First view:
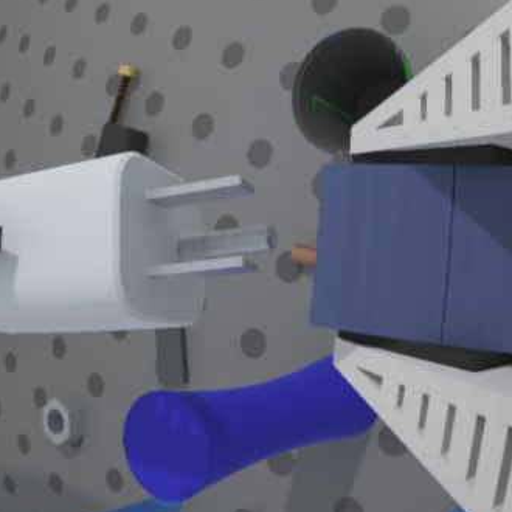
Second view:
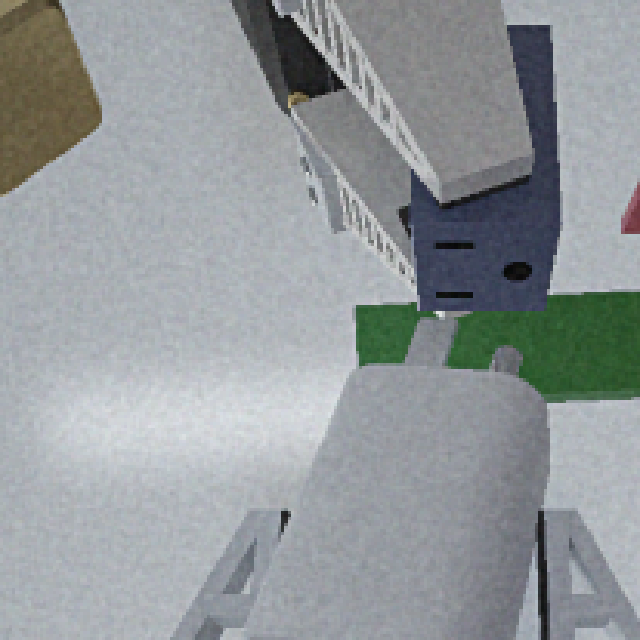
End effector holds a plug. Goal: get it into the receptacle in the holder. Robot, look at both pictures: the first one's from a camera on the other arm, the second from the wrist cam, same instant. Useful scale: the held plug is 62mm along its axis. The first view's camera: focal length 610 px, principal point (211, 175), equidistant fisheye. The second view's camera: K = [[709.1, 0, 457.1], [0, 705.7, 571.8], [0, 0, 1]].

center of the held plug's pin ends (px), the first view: (261, 230)
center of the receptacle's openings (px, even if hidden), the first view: (351, 245)
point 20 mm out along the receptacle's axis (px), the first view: (243, 236)
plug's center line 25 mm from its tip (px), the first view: (130, 247)
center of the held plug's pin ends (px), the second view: (474, 352)
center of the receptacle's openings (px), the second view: (483, 271)
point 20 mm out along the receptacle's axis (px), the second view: (484, 371)
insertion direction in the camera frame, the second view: [0.00, -0.96, 0.29]
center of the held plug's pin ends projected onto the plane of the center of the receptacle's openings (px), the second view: (474, 276)
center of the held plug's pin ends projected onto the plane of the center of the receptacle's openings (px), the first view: (347, 237)

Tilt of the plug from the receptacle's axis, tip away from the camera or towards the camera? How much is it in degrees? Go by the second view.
13° away

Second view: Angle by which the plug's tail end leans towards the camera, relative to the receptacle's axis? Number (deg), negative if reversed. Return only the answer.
13

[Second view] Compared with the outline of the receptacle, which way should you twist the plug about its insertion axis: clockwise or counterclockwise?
Twist it clockwise.

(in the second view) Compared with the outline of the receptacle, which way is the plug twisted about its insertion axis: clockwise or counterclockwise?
It's twisted counterclockwise.

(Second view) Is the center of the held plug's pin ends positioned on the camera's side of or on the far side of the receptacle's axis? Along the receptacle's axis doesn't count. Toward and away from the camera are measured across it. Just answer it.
far side

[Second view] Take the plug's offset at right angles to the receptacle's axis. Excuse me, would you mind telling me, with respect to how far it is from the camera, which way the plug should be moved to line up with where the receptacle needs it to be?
Nearer the camera

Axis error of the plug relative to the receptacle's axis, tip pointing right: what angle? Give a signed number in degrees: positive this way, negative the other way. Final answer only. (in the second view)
12

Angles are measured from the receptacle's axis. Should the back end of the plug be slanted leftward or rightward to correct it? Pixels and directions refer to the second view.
It should be slanted rightward.

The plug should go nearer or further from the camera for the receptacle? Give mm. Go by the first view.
Further, 1.6 mm.

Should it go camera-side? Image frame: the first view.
No.
